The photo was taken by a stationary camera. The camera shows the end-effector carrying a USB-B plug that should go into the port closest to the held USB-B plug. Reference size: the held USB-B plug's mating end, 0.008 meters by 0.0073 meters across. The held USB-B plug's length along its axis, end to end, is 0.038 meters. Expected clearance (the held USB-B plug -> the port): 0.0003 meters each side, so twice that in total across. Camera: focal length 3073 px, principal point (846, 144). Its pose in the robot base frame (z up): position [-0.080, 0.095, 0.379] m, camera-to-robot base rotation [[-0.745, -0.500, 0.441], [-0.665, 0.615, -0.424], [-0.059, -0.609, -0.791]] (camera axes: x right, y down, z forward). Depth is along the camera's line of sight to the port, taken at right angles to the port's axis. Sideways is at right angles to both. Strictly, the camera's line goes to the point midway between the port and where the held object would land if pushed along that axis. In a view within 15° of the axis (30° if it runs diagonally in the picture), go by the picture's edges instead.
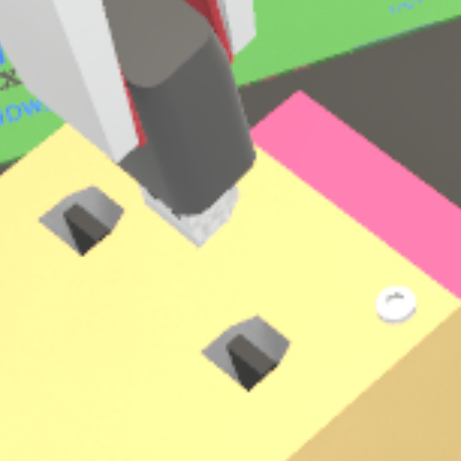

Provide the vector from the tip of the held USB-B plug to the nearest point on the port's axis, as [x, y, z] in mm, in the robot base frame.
[2.6, -0.8, 0.0]
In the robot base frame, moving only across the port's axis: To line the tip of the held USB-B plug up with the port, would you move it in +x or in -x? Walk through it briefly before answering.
Move right ≈ -0.4 mm, along [-0.42, -0.91, 0.00]
Move away from the camera ≈ 2.7 mm, along [0.91, -0.42, 0.00]
x: -0.4 × -0.42 + 2.7 × 0.91 = 2.6 mm
Answer: +x
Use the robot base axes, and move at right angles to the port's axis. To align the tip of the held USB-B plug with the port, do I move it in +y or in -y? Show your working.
Move right ≈ -0.4 mm, along [-0.42, -0.91, 0.00]
Move away from the camera ≈ 2.7 mm, along [0.91, -0.42, 0.00]
y: -0.4 × -0.91 + 2.7 × -0.42 = -0.8 mm
Answer: -y
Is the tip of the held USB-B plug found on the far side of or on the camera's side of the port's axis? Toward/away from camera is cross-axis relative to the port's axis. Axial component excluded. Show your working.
Tip at (197, 204), port at (249, 350)
Gap along the axis ≈ 31.3 mm
Pushed straight in, it lands at (259, 366)
Its miss has a component of 19.1 px towards the camera
Scale that way ≈ 7.01 px/mm
Offset = 19.1 / 7.01 = 2.7 mm
Answer: Camera's side
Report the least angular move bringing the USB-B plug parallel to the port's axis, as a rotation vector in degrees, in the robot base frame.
[4, 10, 0]
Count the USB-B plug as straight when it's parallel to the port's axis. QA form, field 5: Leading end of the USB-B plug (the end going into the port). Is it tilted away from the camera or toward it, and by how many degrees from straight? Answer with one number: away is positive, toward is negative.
11°
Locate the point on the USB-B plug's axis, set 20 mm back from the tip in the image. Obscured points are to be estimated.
(166, 114)
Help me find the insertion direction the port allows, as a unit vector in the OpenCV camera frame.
[0.06, 0.61, 0.79]
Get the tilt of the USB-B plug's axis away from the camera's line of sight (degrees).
29
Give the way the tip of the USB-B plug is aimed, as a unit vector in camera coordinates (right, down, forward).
[-0.03, 0.47, 0.88]
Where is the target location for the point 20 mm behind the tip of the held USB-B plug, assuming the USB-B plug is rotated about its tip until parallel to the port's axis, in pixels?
(152, 87)
